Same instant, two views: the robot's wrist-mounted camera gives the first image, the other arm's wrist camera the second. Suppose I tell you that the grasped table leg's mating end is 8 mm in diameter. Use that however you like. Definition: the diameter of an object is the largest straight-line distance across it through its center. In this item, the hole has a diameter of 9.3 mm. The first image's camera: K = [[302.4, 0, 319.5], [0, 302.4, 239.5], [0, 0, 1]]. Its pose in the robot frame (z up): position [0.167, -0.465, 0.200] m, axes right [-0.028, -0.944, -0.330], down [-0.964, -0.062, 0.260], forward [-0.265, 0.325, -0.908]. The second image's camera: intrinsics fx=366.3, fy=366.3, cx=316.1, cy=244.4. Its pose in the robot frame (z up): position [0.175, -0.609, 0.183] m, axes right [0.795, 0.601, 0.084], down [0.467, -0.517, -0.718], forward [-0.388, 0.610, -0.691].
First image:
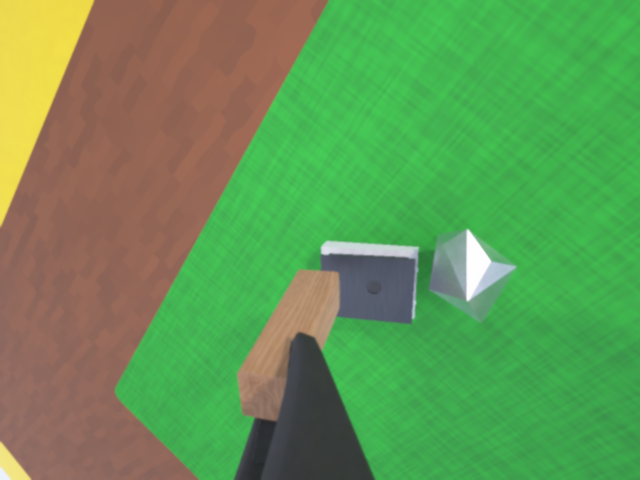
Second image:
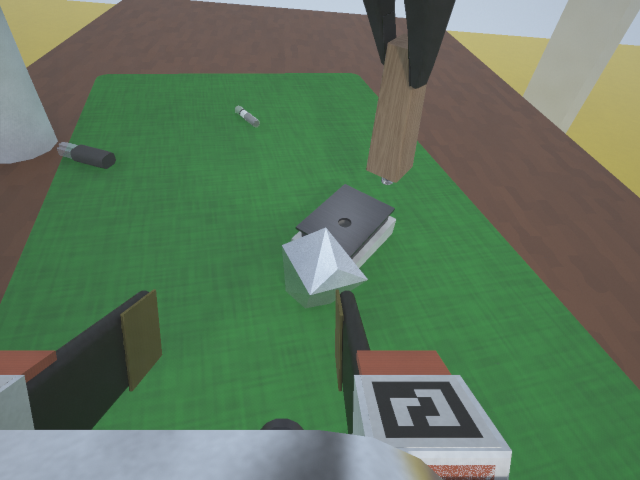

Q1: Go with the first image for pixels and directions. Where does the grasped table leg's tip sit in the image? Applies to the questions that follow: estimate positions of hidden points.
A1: [322, 281]
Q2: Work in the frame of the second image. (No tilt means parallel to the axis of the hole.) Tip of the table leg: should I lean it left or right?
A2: Left.
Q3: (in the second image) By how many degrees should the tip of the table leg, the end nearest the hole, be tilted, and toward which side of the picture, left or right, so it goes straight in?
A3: 2° to the left
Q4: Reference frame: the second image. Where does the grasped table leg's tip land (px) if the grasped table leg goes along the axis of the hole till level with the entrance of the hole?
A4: [381, 209]
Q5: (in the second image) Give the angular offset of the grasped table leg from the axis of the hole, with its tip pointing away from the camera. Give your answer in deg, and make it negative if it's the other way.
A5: 0
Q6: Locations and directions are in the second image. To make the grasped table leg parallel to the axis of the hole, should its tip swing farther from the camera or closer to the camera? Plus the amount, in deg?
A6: 0 degrees
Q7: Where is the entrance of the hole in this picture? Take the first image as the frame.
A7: [373, 287]
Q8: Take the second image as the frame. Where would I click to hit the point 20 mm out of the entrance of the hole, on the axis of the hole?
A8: [347, 200]
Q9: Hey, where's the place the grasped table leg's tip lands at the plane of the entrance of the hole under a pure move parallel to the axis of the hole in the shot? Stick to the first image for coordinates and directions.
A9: [331, 266]
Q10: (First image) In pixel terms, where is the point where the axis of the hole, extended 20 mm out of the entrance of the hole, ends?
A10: [371, 301]
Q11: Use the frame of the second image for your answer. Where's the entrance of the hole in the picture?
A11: [344, 222]
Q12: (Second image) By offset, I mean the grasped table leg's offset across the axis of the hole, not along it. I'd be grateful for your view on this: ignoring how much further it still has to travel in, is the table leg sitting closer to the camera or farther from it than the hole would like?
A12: farther
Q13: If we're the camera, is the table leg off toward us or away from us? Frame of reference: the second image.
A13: away from us
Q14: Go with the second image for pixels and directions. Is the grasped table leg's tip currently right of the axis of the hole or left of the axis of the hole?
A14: right
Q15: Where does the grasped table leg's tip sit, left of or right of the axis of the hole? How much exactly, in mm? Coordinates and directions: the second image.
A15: right, 23 mm
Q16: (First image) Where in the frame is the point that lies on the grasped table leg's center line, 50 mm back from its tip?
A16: [297, 331]
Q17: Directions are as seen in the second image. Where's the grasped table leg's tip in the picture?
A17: [387, 181]
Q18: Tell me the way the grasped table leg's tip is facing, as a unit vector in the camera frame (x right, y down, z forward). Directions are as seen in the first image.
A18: [0.22, -0.29, 0.93]
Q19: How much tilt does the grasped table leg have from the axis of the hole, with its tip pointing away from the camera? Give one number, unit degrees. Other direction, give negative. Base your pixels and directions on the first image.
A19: -1
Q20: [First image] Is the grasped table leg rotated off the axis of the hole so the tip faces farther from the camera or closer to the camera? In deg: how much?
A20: closer, 1 degree
